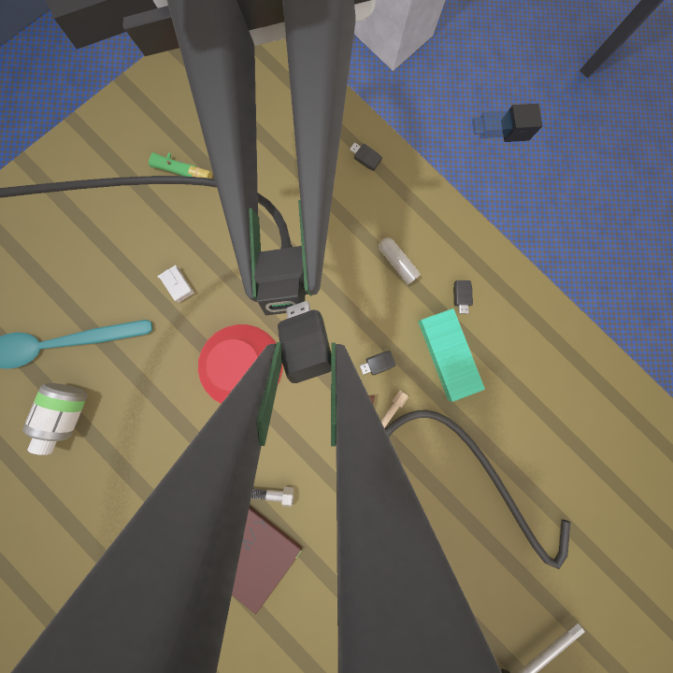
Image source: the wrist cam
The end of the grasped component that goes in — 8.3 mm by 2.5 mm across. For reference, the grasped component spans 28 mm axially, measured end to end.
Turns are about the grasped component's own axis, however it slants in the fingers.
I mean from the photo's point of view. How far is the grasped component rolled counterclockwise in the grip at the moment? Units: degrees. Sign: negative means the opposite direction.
17
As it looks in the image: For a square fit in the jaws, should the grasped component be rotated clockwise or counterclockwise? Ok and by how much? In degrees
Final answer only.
clockwise, 17 degrees
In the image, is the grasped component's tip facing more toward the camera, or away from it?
away
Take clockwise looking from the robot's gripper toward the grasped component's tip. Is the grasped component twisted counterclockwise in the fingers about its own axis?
yes
